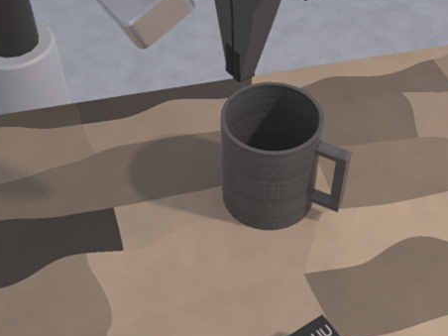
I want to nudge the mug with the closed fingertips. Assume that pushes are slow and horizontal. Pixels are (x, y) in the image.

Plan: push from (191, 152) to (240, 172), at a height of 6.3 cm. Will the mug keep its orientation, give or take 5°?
No
